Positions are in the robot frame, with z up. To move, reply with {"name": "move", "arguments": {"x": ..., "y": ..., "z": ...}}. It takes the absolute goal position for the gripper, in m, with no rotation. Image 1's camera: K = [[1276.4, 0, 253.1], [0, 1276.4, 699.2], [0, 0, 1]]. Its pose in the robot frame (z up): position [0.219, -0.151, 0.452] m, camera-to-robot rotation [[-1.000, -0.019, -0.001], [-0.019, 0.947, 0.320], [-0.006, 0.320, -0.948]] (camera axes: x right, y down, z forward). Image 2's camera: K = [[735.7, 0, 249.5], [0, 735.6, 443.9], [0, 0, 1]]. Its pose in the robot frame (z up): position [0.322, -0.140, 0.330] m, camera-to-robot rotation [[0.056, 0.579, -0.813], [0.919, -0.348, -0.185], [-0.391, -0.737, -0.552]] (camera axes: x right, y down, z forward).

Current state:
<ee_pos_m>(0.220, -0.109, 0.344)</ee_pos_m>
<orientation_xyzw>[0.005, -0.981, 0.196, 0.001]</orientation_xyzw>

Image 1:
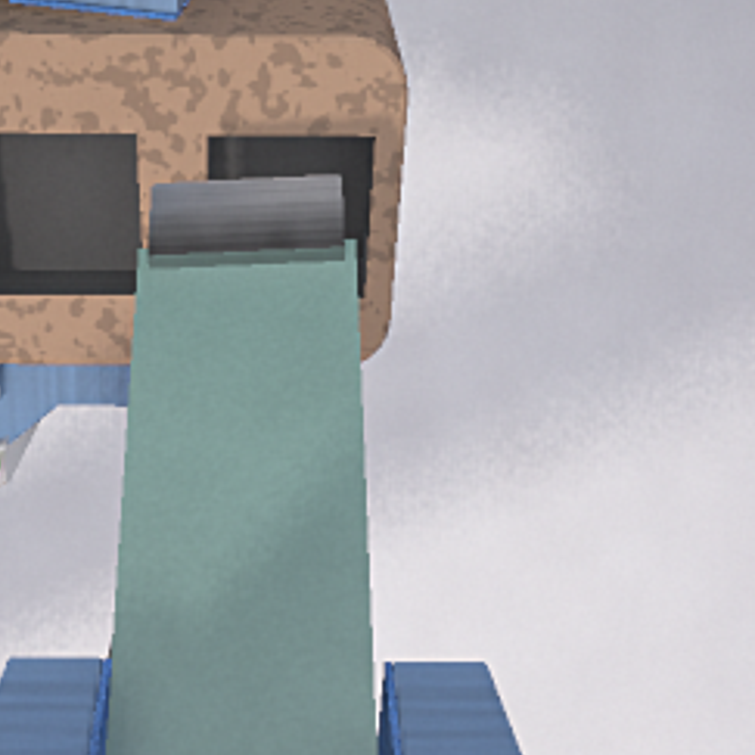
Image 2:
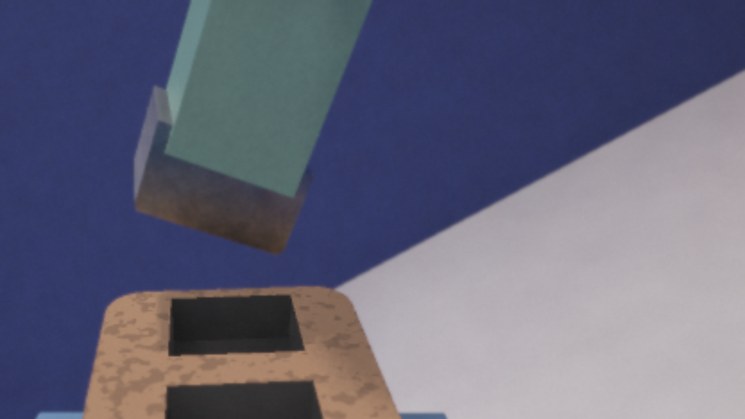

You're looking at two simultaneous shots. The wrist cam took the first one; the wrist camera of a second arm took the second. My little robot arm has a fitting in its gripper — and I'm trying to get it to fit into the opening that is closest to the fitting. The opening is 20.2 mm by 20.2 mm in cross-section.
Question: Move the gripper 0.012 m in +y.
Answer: {"name": "move", "arguments": {"x": 0.220, "y": -0.097, "z": 0.344}}
